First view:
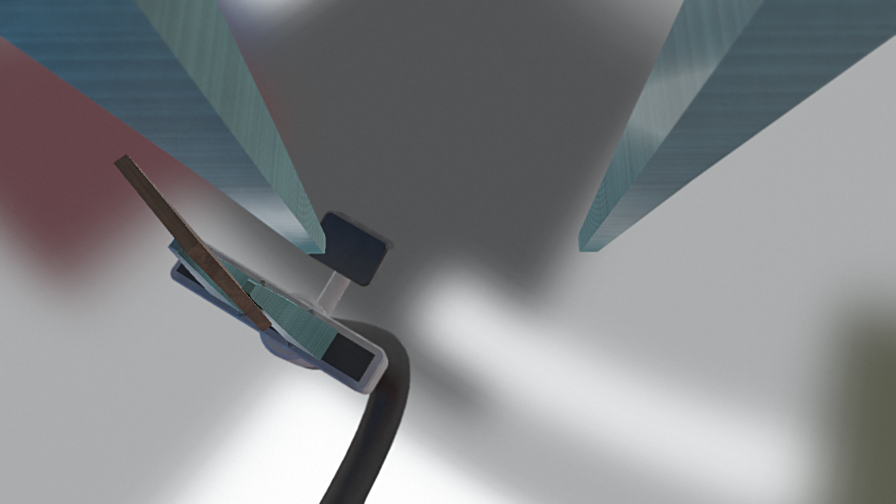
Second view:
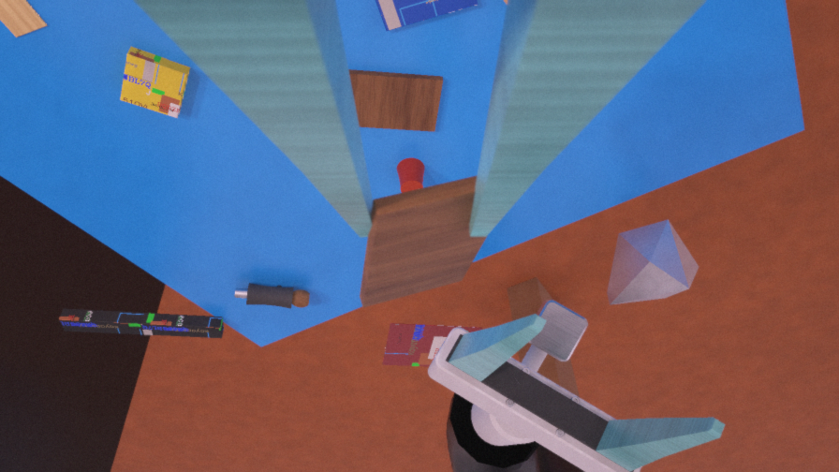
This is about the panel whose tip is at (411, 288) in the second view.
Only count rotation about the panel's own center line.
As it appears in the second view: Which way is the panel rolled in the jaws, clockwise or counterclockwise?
counterclockwise
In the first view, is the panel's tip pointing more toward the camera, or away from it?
toward
